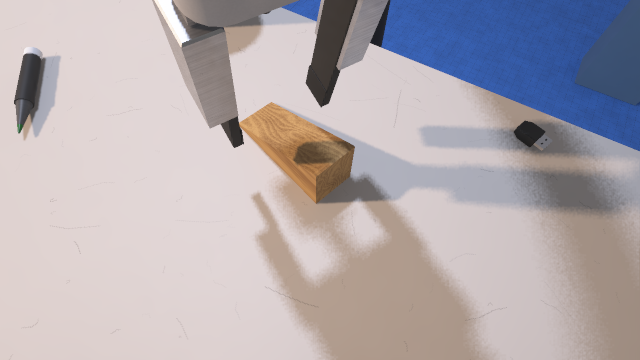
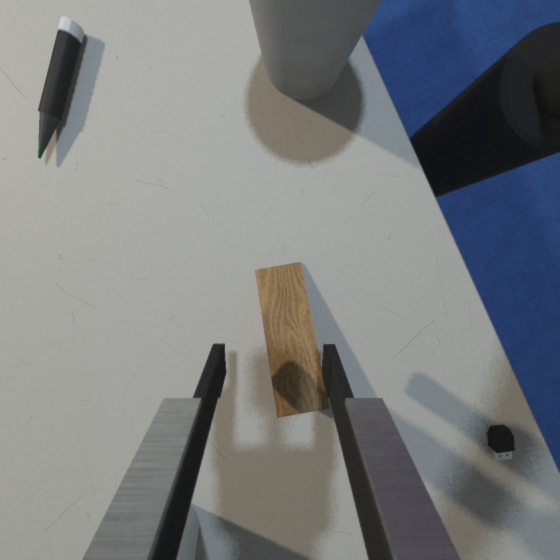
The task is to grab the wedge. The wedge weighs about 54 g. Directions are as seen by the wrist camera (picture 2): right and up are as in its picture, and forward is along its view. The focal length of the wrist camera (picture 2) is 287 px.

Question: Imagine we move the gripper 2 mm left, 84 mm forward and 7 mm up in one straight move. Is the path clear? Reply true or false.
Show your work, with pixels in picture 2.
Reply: Path of the gripper's tip: (274, 358) to (274, 325)
Height above the table: 61 mm to -23 mm
After 28 mm, a finger hits the wedge at (315, 357).
Answer: false
